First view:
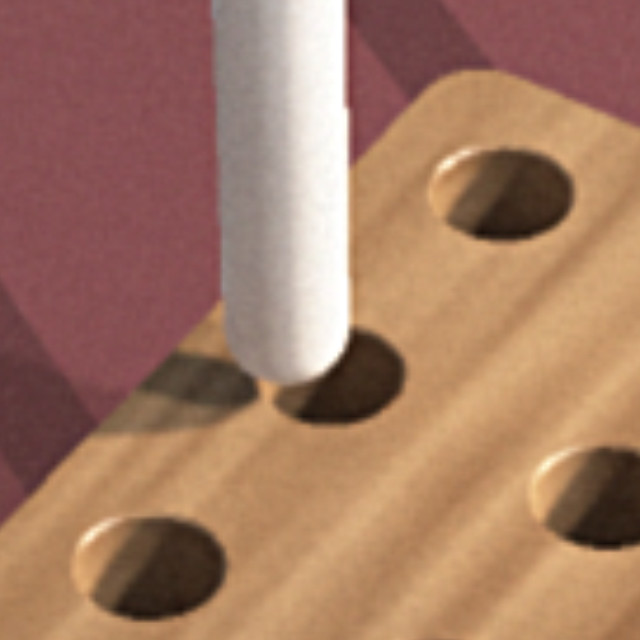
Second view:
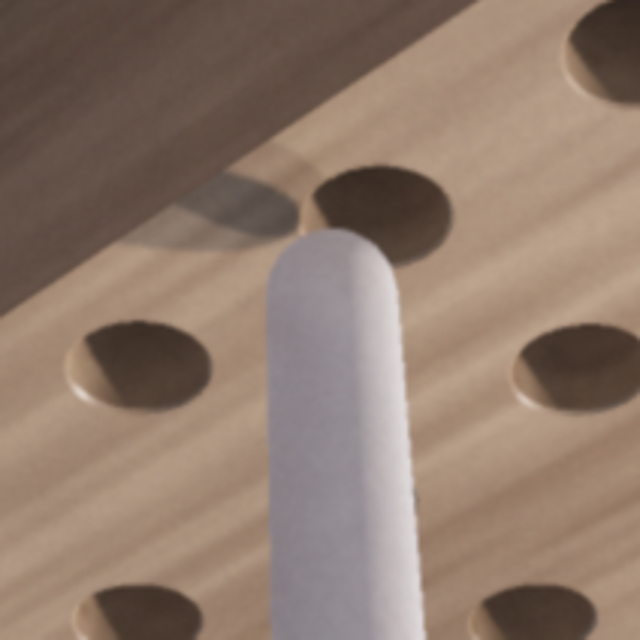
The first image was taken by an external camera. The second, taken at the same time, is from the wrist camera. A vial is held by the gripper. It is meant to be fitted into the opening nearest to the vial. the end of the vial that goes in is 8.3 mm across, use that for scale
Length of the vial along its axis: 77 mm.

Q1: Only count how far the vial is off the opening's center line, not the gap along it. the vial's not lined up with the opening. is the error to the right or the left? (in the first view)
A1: to the left
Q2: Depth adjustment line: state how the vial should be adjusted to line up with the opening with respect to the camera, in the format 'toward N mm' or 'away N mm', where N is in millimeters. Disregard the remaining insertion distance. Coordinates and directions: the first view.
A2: away 1.2 mm
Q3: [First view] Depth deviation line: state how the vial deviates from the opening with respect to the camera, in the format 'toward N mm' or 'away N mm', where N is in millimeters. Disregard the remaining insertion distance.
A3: toward 1.2 mm
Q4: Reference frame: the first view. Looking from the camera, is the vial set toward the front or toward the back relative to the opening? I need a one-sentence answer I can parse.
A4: It is set toward the front.
